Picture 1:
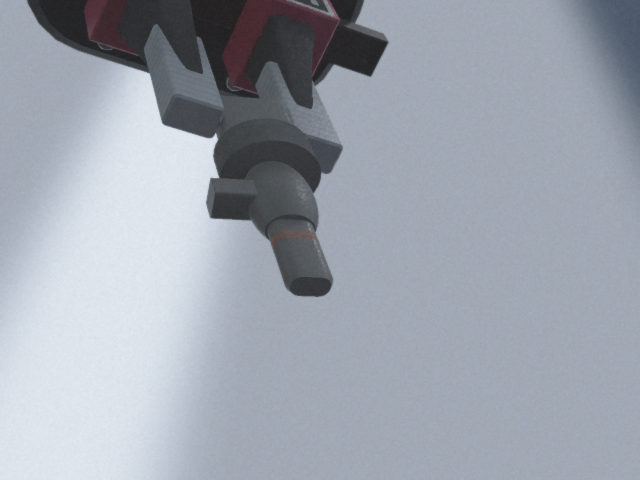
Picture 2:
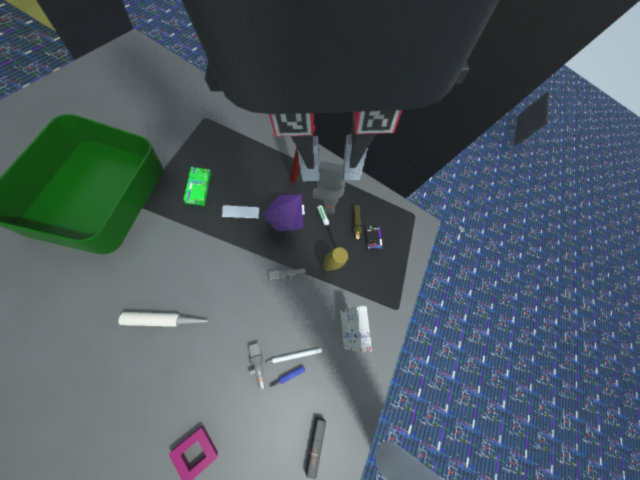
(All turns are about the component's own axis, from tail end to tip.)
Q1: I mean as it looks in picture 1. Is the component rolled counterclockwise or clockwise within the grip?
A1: counterclockwise

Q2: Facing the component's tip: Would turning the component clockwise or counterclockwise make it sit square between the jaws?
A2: clockwise

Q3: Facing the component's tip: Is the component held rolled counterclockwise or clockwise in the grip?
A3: counterclockwise

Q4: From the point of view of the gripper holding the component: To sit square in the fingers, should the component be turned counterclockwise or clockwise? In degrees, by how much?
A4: 14° counterclockwise

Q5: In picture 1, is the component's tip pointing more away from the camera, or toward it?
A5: toward
